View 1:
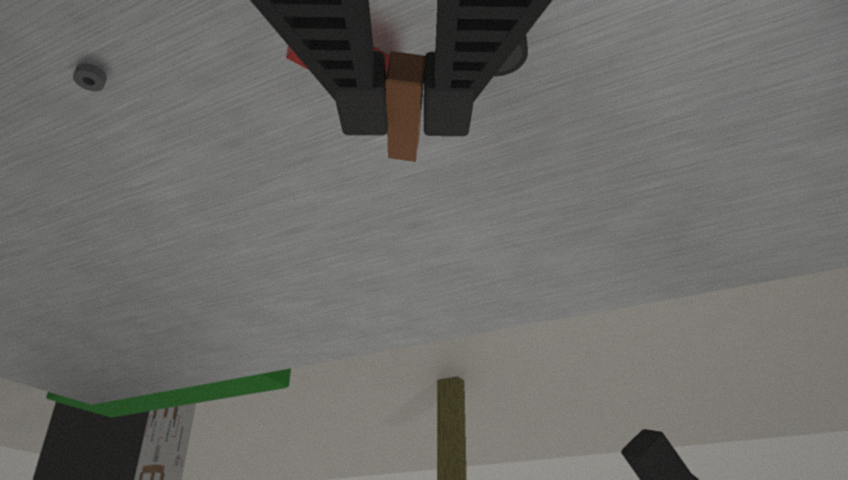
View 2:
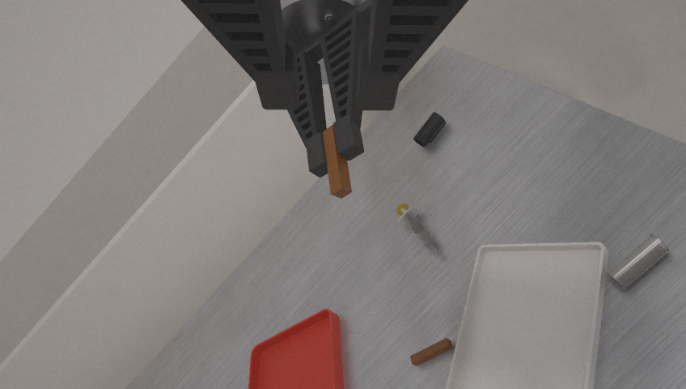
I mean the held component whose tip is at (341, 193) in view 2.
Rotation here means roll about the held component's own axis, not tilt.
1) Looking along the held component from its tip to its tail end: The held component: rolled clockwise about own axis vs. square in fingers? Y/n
no
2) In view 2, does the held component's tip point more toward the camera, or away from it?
toward
